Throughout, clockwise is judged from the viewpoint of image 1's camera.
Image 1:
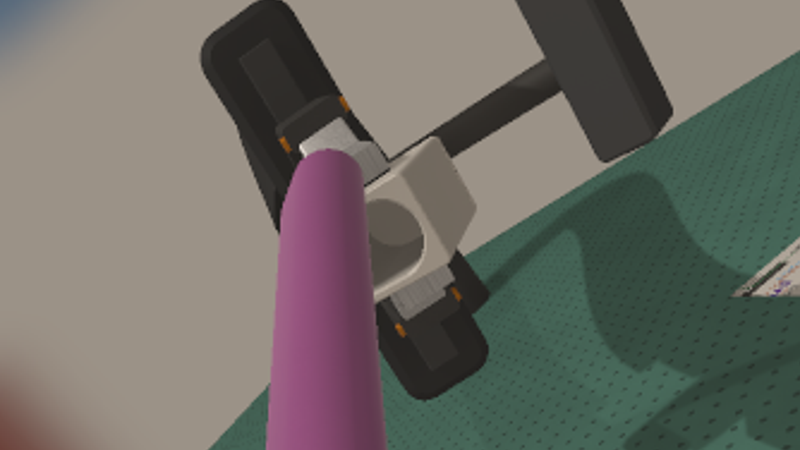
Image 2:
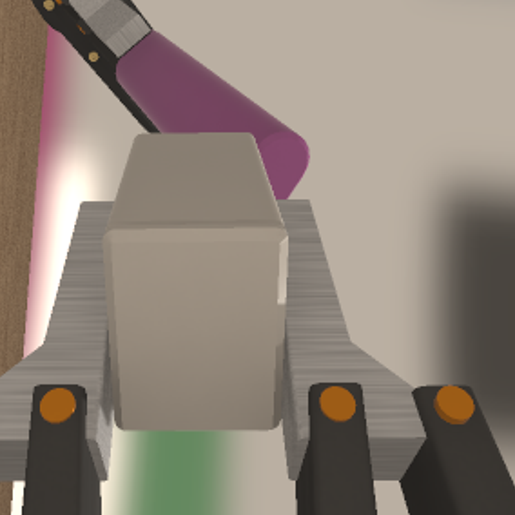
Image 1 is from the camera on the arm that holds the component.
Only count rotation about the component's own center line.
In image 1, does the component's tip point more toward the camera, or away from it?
away
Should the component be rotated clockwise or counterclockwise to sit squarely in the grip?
counterclockwise
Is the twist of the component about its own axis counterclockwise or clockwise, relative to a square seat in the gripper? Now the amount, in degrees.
20° clockwise
